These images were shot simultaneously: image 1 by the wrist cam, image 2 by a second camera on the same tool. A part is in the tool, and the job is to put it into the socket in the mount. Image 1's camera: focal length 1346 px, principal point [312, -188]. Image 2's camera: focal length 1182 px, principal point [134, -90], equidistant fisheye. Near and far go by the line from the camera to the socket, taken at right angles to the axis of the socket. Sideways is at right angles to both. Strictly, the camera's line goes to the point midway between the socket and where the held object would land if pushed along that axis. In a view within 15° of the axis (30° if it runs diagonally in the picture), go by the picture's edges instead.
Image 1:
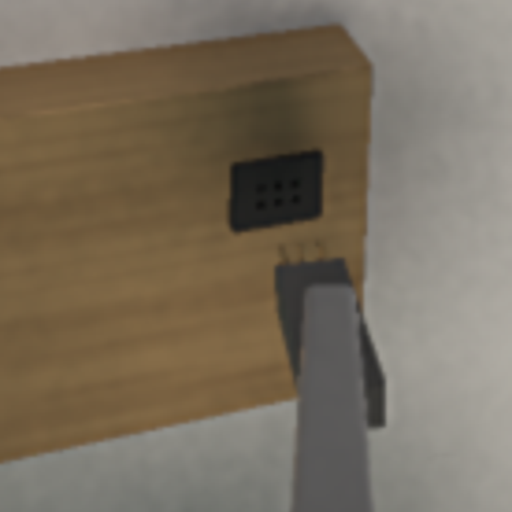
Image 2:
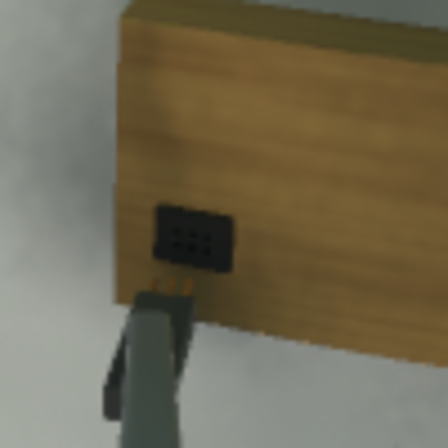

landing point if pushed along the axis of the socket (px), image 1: [271, 196]
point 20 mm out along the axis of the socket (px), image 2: [152, 310]
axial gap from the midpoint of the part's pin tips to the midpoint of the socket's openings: 0.013 m
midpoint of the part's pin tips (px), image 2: [172, 287]
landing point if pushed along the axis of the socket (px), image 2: [198, 242]
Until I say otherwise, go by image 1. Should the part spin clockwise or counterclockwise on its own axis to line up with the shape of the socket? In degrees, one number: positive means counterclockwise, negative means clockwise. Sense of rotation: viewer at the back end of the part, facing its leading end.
-1
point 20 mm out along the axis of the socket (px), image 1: [325, 282]
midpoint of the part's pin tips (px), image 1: [301, 253]
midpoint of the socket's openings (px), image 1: [278, 194]
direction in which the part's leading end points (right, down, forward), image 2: [0.20, -0.29, 0.94]
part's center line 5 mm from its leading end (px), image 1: [308, 277]
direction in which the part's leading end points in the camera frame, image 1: [-0.18, -0.29, 0.94]
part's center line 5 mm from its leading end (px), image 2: [167, 306]
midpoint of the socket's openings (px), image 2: [192, 241]
